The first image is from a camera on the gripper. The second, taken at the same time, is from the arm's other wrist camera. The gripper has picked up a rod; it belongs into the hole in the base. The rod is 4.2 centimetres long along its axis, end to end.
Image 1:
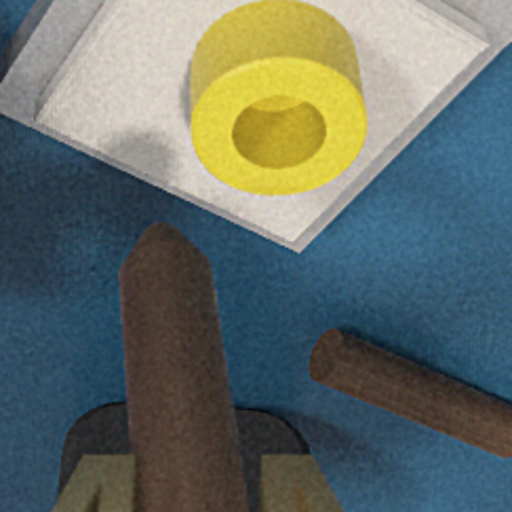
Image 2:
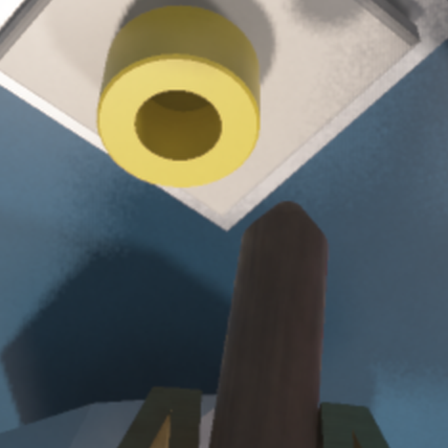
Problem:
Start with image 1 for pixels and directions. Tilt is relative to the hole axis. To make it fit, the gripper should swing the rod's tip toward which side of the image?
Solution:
Right
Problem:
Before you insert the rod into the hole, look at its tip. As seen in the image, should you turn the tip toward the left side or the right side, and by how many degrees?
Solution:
The right side, 6 degrees
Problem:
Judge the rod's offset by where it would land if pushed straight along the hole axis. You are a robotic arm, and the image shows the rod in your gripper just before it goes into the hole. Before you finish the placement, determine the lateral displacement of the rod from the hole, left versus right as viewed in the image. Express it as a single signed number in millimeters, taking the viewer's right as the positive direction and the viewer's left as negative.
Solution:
-12 mm
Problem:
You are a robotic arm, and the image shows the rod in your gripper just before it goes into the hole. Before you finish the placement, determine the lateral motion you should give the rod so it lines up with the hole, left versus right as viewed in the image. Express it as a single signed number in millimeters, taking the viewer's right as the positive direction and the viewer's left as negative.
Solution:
+12 mm
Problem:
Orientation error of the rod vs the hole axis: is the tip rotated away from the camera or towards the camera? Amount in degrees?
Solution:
0°
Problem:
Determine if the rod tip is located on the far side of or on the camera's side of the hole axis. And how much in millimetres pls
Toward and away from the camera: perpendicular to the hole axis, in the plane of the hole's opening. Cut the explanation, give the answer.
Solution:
0 mm
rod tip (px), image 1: (161, 235)
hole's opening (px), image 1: (279, 133)
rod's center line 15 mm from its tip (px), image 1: (175, 361)
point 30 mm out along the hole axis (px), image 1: (297, 367)
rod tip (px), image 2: (288, 213)
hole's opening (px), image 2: (178, 126)
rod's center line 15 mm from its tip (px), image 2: (276, 320)
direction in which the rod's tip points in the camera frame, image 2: [0.09, -0.61, 0.79]
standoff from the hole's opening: 14 mm
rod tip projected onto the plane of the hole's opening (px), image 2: (284, 132)
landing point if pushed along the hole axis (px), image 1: (164, 139)
